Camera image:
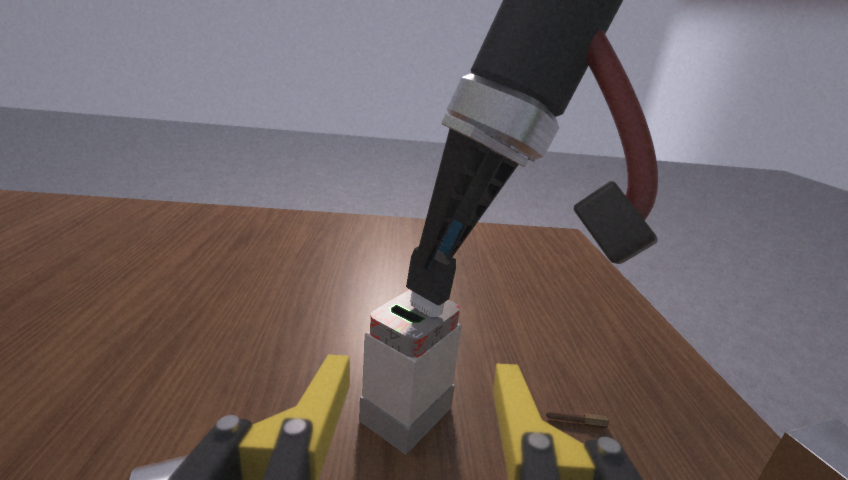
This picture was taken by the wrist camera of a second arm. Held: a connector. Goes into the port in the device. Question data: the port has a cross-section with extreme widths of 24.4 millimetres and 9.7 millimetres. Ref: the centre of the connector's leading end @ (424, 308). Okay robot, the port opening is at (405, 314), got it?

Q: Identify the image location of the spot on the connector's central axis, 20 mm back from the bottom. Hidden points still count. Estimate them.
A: (429, 283)
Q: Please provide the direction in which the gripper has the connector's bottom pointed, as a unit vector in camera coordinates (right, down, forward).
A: [-0.16, 0.88, 0.44]
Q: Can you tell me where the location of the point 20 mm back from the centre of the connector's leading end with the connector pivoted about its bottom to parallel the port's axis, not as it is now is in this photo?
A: (427, 282)
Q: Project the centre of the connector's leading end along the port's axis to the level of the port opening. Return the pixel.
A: (424, 311)
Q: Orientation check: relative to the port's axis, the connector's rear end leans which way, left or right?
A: right
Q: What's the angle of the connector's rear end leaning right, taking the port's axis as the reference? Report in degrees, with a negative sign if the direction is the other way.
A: +4.0
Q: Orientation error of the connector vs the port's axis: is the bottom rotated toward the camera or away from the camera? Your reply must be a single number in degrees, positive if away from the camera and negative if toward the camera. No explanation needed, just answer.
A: +2.9
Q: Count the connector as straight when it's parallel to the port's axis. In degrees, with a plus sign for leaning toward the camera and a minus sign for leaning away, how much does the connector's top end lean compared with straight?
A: +2.9°
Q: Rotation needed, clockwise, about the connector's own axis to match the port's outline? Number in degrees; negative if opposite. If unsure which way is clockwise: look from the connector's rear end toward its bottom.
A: -0.2
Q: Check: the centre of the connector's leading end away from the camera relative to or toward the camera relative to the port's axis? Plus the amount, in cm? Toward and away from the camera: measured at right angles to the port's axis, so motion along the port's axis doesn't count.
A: 0.50 cm away
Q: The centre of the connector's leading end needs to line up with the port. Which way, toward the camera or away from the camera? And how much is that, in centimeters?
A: 0.50 cm toward
